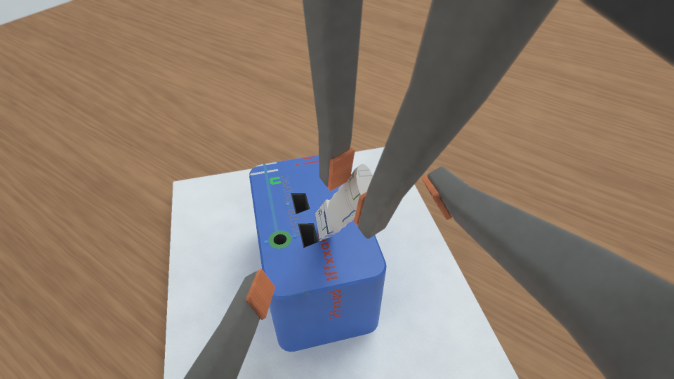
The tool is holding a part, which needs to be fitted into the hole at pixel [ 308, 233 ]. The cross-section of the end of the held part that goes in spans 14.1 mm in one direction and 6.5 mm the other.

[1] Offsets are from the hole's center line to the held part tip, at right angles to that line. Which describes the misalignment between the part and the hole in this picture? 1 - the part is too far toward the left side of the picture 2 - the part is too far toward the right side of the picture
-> 2
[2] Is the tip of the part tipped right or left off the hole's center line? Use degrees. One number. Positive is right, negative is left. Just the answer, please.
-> -12
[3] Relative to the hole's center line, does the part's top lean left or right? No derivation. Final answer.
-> right
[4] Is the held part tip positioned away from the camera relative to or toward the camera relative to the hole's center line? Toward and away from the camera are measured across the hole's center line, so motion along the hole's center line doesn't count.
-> away
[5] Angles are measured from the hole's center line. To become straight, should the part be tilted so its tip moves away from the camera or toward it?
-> It should be tilted so its tip moves toward the camera.
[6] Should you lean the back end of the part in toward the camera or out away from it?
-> away
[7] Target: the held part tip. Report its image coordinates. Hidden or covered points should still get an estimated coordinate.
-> x=323, y=226
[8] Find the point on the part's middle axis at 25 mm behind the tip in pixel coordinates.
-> x=336, y=213
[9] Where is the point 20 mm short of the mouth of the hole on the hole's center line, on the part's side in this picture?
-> x=306, y=207
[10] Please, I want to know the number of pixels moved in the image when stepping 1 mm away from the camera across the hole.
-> 1.6
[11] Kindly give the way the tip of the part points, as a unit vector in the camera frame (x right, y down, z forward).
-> [-0.25, 0.31, 0.92]
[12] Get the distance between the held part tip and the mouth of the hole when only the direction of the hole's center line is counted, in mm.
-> 4 mm
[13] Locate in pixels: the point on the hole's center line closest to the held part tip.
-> x=308, y=229
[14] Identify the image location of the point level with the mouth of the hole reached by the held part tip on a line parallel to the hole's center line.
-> x=323, y=231
